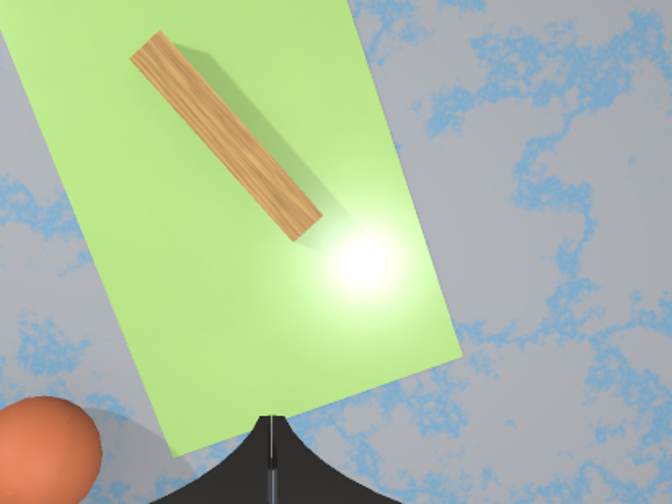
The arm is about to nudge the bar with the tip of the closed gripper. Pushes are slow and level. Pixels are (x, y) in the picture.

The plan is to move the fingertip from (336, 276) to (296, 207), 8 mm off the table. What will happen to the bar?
It slides along with almost no turn.
